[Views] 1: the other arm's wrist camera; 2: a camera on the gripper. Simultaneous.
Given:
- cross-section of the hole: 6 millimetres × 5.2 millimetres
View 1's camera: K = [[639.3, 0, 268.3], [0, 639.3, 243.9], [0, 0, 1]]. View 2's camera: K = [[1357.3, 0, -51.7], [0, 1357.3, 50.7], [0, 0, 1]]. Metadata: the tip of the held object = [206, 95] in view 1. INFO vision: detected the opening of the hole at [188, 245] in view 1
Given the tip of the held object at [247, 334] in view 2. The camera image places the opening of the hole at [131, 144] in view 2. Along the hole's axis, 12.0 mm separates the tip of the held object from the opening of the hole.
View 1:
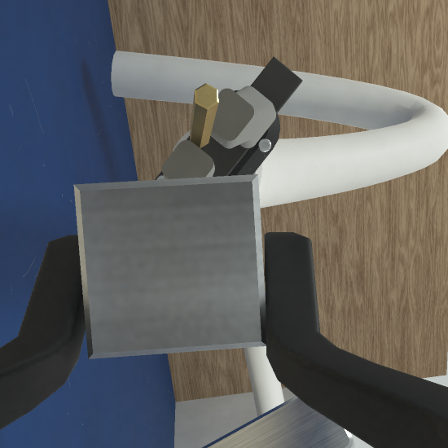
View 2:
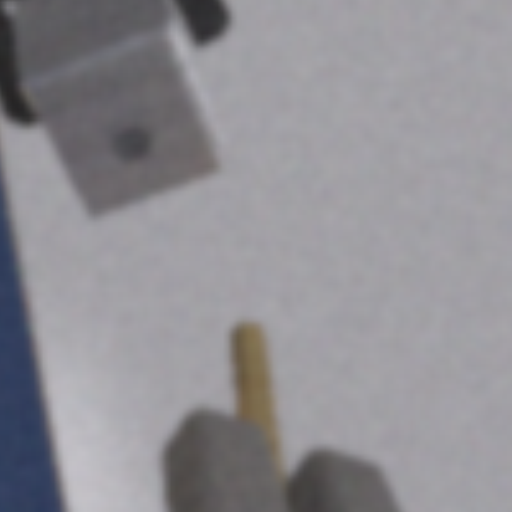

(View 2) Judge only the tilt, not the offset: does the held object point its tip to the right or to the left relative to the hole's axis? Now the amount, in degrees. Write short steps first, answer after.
Tip at [247, 334]
10 mm back along its center line: [253, 381]
If it were straight, that would be at [263, 387]
The difference has a component of 8.6 px to the left
At about 7.99 px/mm, that's 8.6 / 7.99 = 1.1 mm
Its rear end leans asin(1.1 / 10) = 6° that way, so its tip points to the right
=> 6° right
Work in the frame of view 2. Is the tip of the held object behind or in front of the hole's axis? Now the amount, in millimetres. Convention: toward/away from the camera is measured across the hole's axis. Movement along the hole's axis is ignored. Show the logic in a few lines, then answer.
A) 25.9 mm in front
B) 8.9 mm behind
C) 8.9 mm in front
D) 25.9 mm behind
Tip at [247, 334], hole at [131, 144]
Gap along the axis ≈ 12.0 mm
Pushed straight in, it lands at [230, 277]
Its miss has a component of 152.5 px away from the viewer
Scale that way ≈ 5.88 px/mm
Offset = 152.5 / 5.88 = 25.9 mm
=> D
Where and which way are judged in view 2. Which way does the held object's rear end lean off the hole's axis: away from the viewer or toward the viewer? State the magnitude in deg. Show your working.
If it were straight, the held object would be seen about 43° from end-on
It's seen about 36° from end-on
Its rear end leans 43 - 36 = 7° toward the viewer, so its tip points away from the viewer
=> 7° toward
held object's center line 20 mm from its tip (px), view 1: [201, 122]
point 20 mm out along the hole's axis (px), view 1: [193, 237]
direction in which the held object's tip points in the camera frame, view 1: [0.15, -0.06, -0.99]
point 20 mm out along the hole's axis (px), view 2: [152, 236]
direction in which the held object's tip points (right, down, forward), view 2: [0.13, -0.41, 0.90]
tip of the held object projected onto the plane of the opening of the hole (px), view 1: [204, 85]
